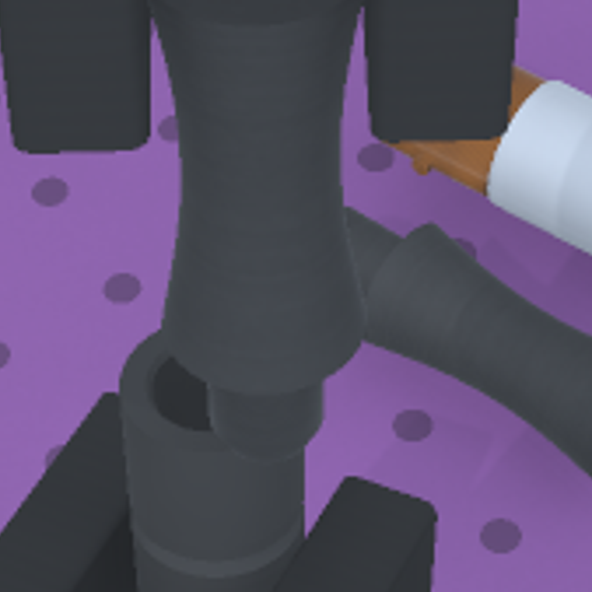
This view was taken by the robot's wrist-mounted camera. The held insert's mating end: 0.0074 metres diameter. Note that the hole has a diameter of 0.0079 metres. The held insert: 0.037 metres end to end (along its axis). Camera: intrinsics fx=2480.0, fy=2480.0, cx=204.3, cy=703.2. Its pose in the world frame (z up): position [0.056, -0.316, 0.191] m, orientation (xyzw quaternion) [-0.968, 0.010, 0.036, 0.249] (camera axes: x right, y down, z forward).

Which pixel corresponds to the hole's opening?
[211, 382]
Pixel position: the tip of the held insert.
[267, 430]
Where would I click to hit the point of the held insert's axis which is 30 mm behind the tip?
[257, 61]
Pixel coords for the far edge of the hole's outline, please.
[209, 339]
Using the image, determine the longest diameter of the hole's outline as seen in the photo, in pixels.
119 px
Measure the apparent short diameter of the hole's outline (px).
87 px
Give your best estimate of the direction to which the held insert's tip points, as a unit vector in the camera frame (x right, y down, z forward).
[0.04, 0.59, 0.81]
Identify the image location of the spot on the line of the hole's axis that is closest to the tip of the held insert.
[211, 381]
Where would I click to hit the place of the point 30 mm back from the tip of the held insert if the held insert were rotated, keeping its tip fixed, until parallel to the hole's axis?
[257, 61]
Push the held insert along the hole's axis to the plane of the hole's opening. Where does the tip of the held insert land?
[267, 431]
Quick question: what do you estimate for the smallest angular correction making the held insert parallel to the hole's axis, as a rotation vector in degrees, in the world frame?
[0, 0, 0]
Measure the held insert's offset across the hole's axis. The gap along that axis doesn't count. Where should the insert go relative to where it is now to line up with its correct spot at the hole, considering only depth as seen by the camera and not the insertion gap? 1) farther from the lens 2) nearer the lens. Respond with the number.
1
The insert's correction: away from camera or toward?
Away from the camera.
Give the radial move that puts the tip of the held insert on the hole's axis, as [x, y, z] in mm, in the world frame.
[-3.6, 4.4, -0.4]
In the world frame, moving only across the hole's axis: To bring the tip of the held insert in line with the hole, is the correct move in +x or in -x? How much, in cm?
-x, 0.36 cm
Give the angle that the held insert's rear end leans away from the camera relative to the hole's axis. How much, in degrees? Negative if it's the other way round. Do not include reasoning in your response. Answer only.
0
